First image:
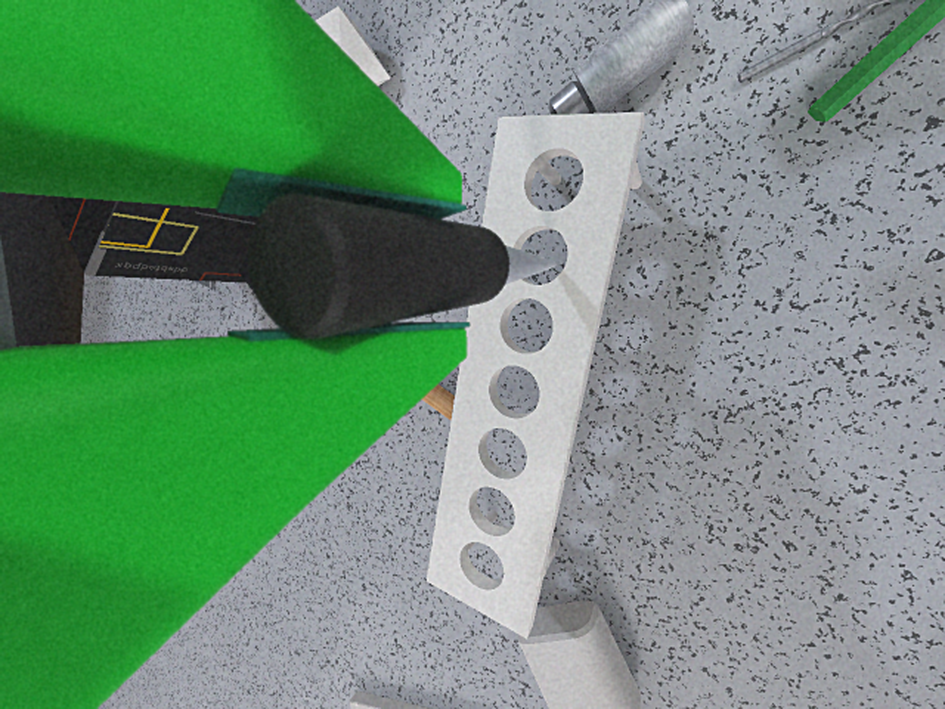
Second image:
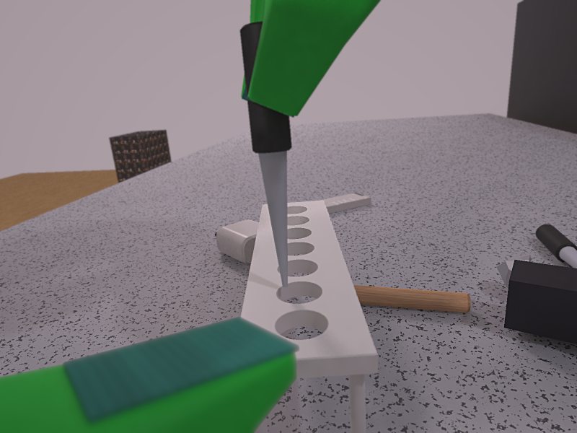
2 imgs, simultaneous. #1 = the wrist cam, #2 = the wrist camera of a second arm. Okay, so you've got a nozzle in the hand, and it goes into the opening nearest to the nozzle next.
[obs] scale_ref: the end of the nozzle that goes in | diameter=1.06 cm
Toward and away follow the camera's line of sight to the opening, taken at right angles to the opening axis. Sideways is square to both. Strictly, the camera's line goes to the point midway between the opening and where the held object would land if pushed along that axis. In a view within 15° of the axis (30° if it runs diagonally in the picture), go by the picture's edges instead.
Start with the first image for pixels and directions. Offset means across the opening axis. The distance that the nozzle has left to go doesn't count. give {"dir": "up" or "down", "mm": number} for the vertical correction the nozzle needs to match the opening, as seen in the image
{"dir": "up", "mm": 1.2}
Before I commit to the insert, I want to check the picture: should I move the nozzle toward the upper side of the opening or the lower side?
Move it toward the upper side in the picture.
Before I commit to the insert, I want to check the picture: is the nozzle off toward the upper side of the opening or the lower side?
It's off toward the lower side in the picture.
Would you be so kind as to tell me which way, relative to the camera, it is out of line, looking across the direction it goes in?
Toward the camera
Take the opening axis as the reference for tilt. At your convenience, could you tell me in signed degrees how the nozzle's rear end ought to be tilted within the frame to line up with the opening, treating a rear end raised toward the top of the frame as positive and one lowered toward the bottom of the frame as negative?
+5°
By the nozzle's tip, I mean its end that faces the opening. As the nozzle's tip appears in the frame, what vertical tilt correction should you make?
Tip tilted down
